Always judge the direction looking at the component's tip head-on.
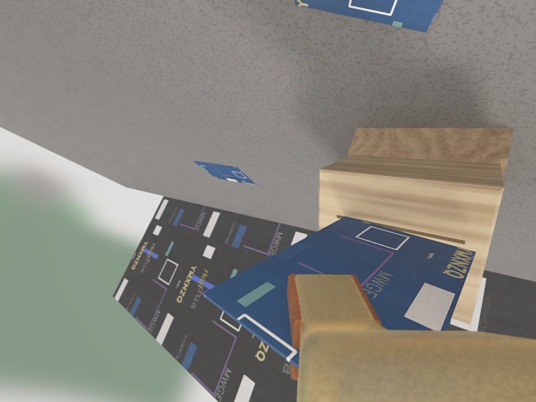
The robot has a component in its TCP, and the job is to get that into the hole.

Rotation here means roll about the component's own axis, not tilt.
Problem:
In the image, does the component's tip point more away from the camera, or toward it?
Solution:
away
